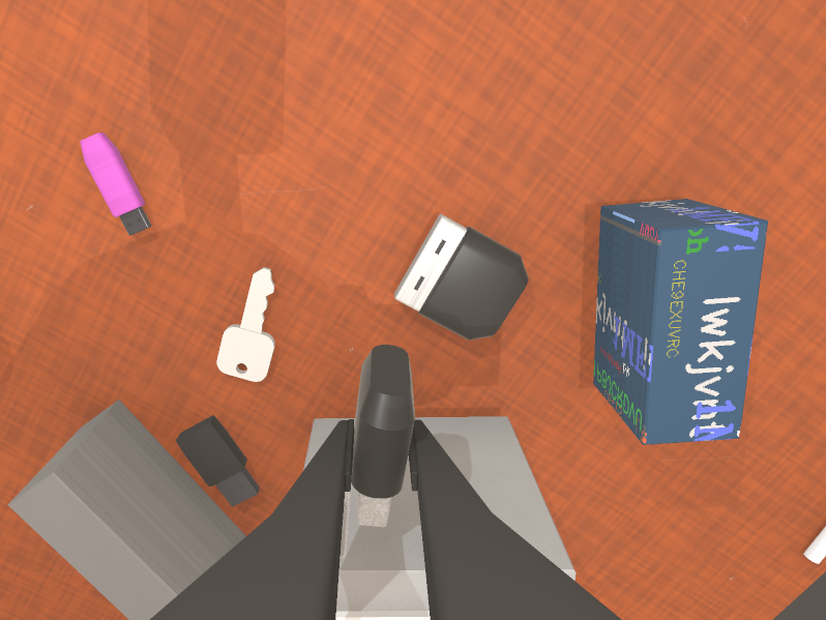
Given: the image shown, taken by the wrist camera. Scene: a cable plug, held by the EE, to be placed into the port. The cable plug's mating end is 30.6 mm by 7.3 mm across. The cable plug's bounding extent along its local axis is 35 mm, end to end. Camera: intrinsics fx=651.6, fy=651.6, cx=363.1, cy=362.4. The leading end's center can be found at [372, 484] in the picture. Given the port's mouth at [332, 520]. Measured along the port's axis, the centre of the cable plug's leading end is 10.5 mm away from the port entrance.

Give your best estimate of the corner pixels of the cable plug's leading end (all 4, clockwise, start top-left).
[360, 447], [386, 450], [386, 528], [356, 525]

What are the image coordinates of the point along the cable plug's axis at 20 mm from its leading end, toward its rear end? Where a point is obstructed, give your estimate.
[382, 421]

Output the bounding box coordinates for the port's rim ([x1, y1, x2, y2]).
[312, 488, 348, 557]

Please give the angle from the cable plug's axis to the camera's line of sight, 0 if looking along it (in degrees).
50

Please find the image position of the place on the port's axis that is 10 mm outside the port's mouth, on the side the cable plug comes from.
[330, 487]

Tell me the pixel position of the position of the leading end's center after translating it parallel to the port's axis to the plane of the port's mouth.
[373, 519]

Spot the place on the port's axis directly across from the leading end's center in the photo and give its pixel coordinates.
[330, 485]

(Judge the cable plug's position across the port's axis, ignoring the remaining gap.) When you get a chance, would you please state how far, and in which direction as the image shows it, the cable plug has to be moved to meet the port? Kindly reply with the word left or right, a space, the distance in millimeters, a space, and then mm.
left 11 mm

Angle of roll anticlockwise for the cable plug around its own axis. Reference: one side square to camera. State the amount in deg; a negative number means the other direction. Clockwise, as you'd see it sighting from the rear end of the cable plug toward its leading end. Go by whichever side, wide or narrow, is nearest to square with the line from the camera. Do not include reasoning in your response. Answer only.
+5

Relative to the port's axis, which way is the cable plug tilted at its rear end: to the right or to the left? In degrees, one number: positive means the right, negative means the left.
+7

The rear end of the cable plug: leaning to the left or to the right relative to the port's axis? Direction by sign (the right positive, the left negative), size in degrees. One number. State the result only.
+7

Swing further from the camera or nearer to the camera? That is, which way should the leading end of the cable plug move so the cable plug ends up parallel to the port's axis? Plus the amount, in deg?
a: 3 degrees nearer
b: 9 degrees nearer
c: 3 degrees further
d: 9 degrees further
b

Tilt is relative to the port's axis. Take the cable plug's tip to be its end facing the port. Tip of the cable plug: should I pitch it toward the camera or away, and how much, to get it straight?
Toward, 9°
